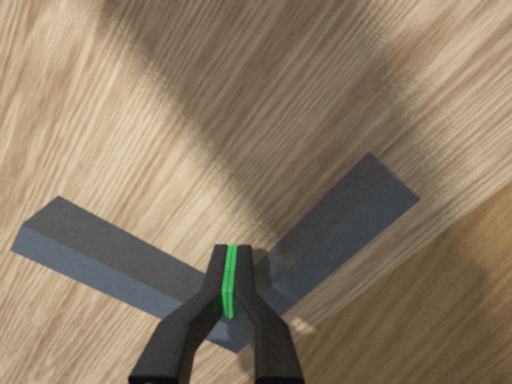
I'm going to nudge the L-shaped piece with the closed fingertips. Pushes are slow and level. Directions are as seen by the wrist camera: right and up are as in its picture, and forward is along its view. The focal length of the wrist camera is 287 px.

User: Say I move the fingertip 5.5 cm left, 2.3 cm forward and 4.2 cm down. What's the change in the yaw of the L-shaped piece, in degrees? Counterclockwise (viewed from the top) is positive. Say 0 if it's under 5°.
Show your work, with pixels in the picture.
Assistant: The push goes from (233, 257) to (141, 320).
In the picture, it goes mostly left.
The center of mass is at (223, 267).
The push's line passes through the center of mass.
Pushing left, through the center of mass, slides it with almost no turn.
Answer: 0

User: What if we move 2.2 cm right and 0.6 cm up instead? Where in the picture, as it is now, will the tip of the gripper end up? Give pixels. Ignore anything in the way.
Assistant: (276, 245)

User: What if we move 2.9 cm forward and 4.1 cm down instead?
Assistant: (237, 314)

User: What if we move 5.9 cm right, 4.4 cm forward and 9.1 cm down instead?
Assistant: (328, 380)
